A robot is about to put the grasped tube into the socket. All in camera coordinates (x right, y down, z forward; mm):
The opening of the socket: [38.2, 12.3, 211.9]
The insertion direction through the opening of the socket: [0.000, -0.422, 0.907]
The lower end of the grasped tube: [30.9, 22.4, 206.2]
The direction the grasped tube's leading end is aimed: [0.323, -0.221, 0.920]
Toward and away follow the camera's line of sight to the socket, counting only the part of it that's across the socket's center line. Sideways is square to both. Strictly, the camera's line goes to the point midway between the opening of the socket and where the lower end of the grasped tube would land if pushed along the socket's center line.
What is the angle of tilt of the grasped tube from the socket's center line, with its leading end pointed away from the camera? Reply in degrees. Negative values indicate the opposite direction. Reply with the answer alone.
17

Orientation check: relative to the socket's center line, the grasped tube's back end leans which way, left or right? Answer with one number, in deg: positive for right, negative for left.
-14

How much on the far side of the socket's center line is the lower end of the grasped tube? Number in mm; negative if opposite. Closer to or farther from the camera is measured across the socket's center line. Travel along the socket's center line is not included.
4

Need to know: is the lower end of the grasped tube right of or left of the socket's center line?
left
